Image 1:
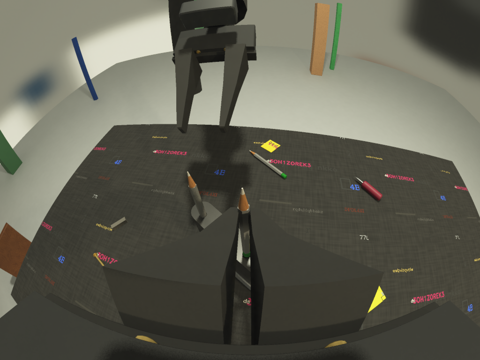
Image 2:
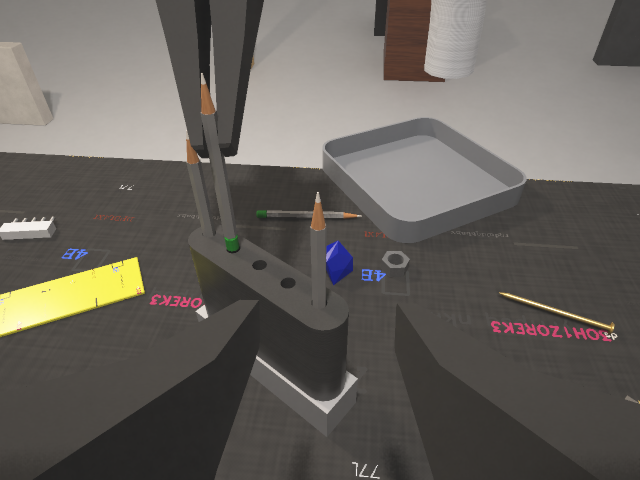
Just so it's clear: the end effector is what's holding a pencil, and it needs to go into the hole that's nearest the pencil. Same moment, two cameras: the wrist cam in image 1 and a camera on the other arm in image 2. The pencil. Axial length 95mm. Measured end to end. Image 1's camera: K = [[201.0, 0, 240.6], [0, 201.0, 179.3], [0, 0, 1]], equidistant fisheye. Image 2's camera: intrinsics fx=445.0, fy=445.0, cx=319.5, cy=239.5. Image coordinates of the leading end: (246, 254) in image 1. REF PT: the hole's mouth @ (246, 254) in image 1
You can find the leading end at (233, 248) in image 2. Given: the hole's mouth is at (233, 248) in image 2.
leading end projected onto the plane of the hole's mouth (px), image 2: (233, 248)
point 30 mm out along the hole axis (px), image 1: (245, 241)
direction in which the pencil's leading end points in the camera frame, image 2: [0.01, 0.76, 0.65]
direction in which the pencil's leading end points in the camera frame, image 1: [0.05, 0.65, 0.76]
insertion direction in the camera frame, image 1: [0.05, 0.66, 0.75]
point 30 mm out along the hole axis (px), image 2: (225, 203)
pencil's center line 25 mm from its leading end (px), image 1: (246, 243)
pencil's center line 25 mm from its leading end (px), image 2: (226, 211)

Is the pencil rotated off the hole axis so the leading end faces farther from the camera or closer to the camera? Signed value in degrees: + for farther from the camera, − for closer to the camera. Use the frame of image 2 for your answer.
0
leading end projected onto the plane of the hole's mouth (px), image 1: (246, 254)
